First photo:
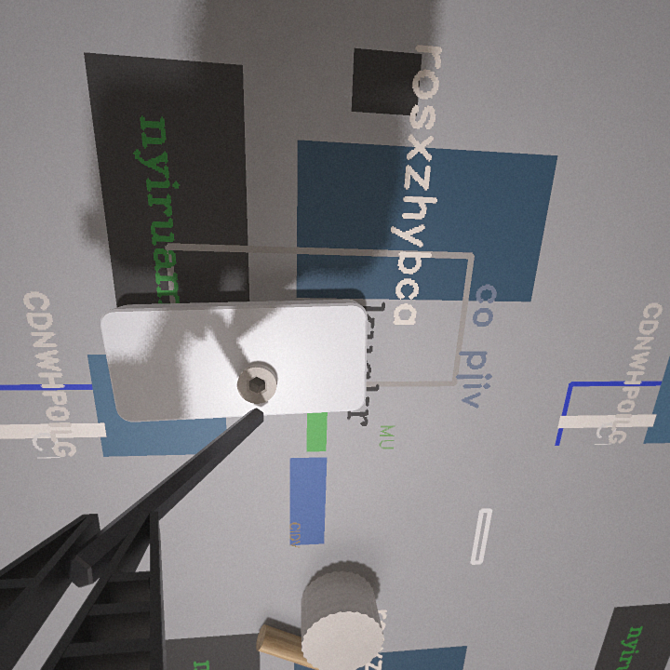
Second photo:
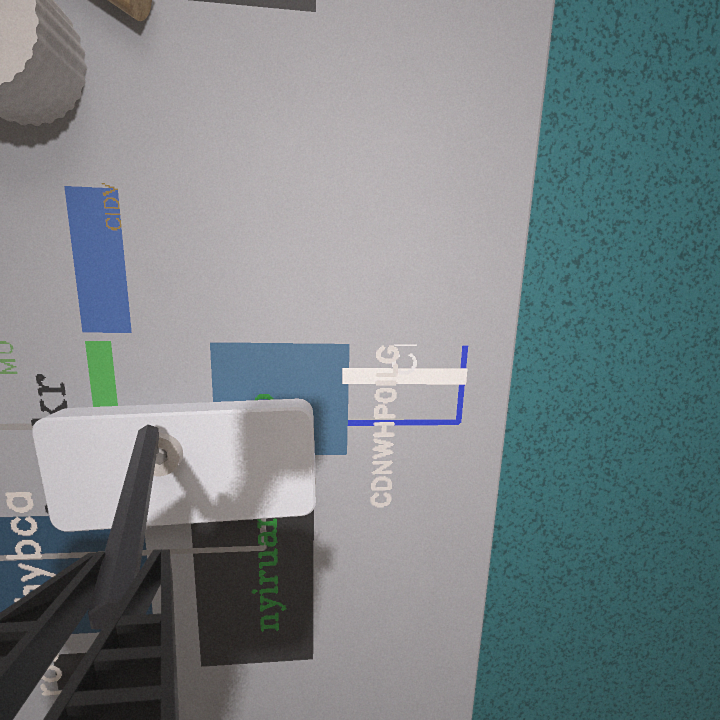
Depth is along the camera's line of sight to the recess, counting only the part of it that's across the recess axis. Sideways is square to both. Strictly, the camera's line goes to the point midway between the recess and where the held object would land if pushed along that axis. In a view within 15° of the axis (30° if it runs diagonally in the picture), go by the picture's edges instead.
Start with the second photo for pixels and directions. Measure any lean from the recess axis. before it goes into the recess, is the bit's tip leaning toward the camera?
no
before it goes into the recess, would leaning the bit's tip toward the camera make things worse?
no
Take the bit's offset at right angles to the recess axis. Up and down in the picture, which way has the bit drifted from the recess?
Up
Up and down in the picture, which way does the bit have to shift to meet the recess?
Down
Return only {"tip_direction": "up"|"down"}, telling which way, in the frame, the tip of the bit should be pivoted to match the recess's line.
{"tip_direction": "down"}
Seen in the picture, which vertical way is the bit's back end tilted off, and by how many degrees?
Down, 15.9°
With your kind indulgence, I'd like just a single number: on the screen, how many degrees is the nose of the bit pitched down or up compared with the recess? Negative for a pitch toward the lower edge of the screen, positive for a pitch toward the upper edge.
+15.9°
